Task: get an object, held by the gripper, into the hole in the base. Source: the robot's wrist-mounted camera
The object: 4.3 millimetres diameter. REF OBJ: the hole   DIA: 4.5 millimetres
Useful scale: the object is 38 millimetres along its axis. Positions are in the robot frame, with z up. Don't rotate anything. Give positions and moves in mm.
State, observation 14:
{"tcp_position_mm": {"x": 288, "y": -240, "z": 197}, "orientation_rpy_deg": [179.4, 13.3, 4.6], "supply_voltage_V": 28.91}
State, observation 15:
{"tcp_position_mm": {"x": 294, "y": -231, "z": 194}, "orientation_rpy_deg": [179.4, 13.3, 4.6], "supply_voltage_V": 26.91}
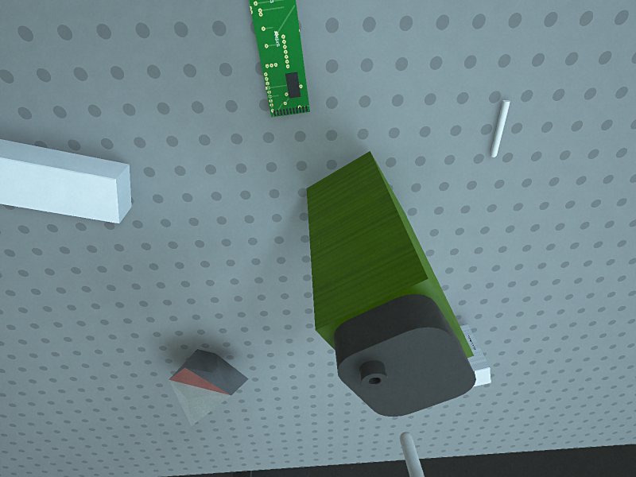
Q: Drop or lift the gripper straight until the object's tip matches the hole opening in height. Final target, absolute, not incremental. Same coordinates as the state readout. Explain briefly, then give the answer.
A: Now at {"x": 294, "y": -231, "z": 194}
Move by {"x": 0, "y": 0, "z": -19}
x: 294 + 0 = 294
y: -231 + 0 = -231
z: 194 - 19 = 175
Answer: {"x": 294, "y": -231, "z": 175}

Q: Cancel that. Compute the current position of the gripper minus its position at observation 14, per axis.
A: {"x": 6, "y": 9, "z": -3}
